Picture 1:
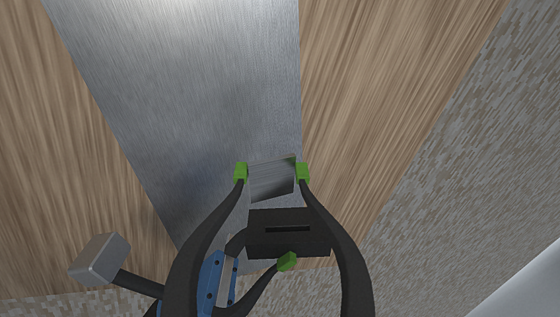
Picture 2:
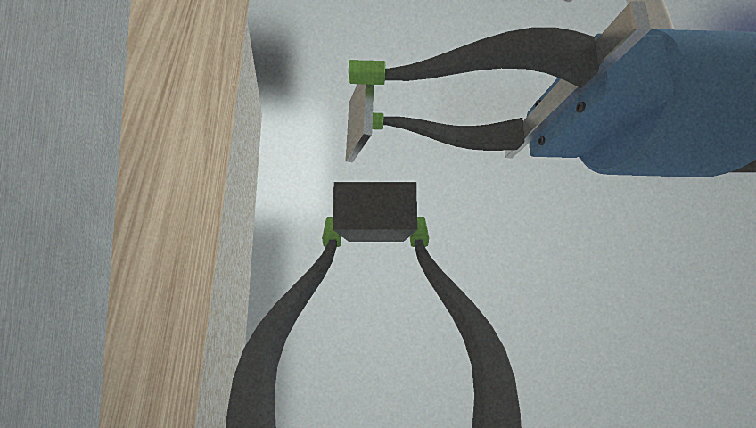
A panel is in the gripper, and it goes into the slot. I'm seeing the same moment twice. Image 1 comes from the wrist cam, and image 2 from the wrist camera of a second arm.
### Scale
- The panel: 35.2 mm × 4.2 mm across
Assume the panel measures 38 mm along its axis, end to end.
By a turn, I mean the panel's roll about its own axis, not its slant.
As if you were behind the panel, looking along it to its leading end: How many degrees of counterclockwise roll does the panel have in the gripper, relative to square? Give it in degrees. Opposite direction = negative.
19
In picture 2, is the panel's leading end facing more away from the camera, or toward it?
Toward
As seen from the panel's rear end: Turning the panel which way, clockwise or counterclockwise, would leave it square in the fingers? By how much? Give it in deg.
19° clockwise
